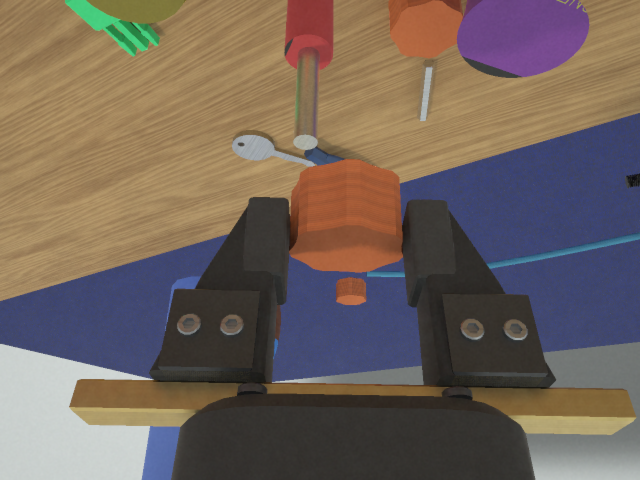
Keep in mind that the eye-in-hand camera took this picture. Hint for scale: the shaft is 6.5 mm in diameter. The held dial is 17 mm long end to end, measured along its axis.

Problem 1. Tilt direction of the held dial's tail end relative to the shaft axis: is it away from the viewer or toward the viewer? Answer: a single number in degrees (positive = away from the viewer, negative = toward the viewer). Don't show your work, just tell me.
1

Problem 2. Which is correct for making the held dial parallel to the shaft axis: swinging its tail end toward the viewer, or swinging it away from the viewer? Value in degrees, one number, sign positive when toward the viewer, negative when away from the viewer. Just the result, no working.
1

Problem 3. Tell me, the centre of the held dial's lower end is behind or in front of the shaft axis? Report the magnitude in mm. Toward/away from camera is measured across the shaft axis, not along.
Behind, 0.8 mm

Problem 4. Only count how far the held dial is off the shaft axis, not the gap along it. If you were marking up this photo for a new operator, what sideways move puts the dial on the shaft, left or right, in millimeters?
Left, 10.9 mm

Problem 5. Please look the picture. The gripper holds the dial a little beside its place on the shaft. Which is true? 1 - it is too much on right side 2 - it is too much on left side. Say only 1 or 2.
1

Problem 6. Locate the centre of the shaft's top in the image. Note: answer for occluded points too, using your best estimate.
(305, 142)

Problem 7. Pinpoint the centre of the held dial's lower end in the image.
(346, 189)

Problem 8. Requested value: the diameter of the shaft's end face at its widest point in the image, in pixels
25 px

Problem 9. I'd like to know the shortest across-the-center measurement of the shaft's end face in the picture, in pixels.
15 px

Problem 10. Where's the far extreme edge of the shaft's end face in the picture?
(305, 149)

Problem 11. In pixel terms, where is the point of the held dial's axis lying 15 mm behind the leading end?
(346, 243)

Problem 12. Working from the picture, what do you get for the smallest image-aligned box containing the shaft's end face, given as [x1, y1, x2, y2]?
[293, 134, 317, 149]

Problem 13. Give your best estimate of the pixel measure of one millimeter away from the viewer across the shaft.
2.3

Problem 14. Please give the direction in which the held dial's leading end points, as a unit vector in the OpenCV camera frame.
[0.02, -0.91, 0.42]

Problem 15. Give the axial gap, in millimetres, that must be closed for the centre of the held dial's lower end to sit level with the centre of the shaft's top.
14.0 mm

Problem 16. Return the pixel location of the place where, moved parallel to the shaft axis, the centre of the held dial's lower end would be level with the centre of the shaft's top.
(346, 144)
